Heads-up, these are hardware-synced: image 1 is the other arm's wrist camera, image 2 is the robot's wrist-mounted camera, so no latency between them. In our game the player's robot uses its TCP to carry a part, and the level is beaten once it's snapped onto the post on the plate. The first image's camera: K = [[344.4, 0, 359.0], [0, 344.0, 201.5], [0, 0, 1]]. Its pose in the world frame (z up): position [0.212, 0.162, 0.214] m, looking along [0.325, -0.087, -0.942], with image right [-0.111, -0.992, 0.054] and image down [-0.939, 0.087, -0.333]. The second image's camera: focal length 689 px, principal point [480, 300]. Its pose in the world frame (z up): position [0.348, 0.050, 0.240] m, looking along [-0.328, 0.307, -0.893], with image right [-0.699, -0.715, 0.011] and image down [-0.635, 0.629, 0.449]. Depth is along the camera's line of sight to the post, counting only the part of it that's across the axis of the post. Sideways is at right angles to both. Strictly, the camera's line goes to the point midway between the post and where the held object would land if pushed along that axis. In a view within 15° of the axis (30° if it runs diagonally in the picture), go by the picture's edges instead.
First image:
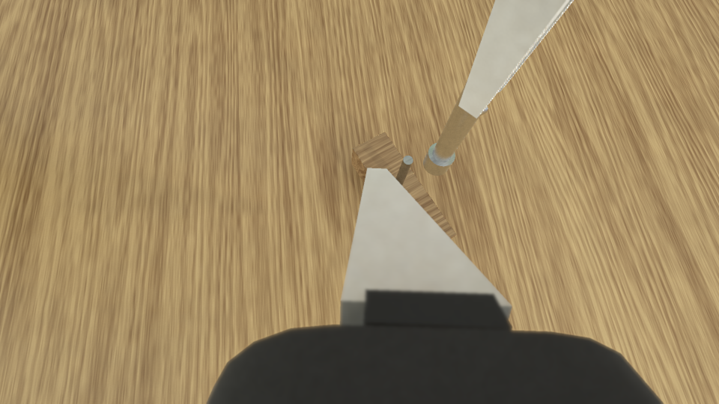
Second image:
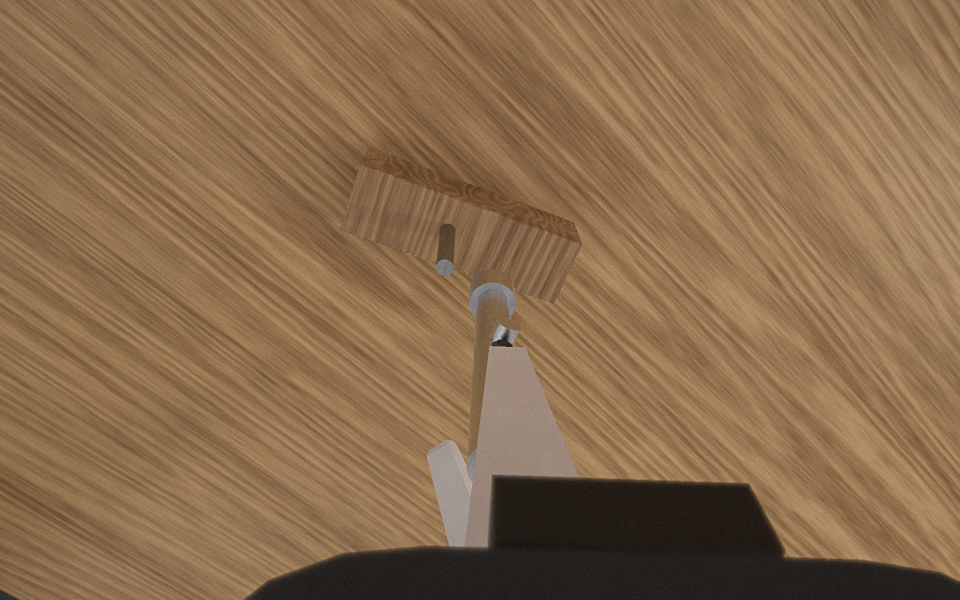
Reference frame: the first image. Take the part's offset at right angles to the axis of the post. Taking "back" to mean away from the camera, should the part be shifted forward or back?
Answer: back

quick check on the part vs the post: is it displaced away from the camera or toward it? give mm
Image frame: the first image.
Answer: toward the camera, 3 mm

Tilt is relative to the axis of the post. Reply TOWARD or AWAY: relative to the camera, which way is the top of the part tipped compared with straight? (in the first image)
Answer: AWAY

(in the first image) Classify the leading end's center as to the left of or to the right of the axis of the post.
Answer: Right
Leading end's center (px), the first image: [435, 164]
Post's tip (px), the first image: [408, 160]
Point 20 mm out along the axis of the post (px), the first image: [415, 141]
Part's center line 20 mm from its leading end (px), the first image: [448, 143]
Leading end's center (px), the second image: [491, 289]
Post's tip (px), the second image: [444, 267]
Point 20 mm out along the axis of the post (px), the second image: [442, 296]
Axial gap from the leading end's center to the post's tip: 14 mm
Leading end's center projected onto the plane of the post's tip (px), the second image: [490, 269]
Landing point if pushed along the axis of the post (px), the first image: [428, 175]
